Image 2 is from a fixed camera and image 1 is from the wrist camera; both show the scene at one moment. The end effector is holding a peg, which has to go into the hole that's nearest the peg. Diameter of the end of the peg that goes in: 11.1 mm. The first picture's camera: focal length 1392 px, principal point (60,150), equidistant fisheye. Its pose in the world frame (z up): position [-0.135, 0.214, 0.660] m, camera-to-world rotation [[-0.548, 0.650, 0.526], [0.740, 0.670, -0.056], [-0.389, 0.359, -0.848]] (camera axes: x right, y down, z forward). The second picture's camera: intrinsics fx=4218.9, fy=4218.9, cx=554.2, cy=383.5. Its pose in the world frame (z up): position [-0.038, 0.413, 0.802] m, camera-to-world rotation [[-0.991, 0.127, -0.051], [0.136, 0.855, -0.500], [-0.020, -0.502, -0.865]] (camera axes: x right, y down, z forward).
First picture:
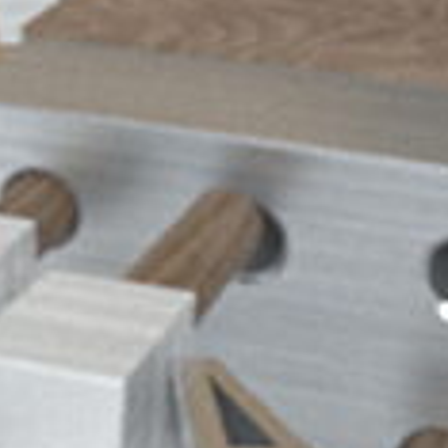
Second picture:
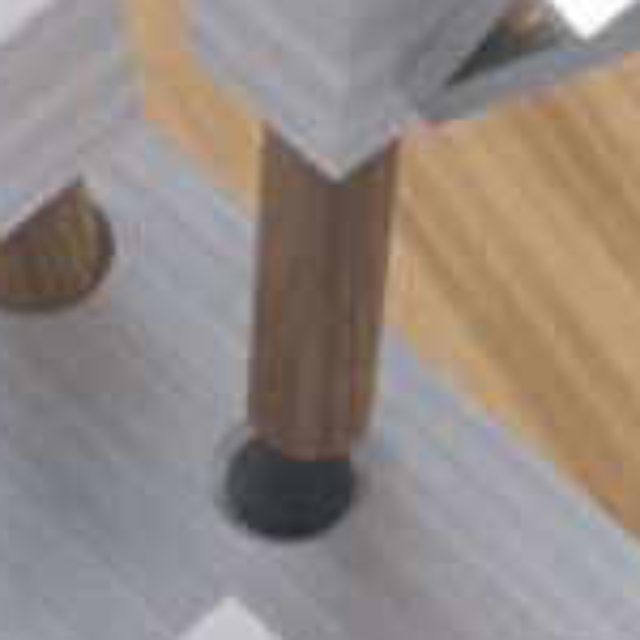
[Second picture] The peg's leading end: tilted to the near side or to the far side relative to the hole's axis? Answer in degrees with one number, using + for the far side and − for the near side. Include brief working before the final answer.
If it were straight, the peg would be seen about 30° from end-on
It's seen about 33° from end-on
Its back end leans 33 - 30 = 3° to the far side, so its leading end points to the near side
Answer: -3
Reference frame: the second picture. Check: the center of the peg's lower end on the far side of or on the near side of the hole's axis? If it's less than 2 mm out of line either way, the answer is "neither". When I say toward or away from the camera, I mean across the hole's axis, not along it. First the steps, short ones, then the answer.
The second picture: leading end at (309,404), hole at (289,474)
The first picture: leading end at (225,224), hole at (244,243)
Let g be the gap along the axis, d the offset away from the second picture's camera, and s the offset to the right in the second picture
s ≈ 2.7 mm
In the second picture it looks 5.8 mm out along the axis: 0.49 g + 0.87 d - 0.01 s = 5.8
In the first picture it looks -0.7 mm out along the axis: 0.5 g - 0.13 d - 0.86 s = -0.7
Solving: g = 4.3 mm, d = 4.2 mm
Answer: far side
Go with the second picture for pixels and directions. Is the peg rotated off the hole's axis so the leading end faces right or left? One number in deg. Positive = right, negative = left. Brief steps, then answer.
Leading end at (309,404)
50 mm back along its center line: (339,49)
If it were straight, that would be at (264,80)
The difference has a component of 79.0 px right
At about 12.97 px/mm, that's 79.0 / 12.97 = 6.1 mm
Its back end leans asin(6.1 / 50) = 7° that way, so its leading end points left
Answer: -7
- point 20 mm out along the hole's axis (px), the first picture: (203,303)
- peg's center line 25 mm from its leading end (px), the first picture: (177,281)
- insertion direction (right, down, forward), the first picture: [0.39, -0.36, 0.85]
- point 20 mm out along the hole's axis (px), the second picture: (271,358)
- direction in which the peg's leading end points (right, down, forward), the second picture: [-0.09, 0.55, 0.83]
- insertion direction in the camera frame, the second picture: [0.02, 0.50, 0.86]
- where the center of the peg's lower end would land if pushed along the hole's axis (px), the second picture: (313,428)
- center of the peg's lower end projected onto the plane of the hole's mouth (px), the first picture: (233,213)
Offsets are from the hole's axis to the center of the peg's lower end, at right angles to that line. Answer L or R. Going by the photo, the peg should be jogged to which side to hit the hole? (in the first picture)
R
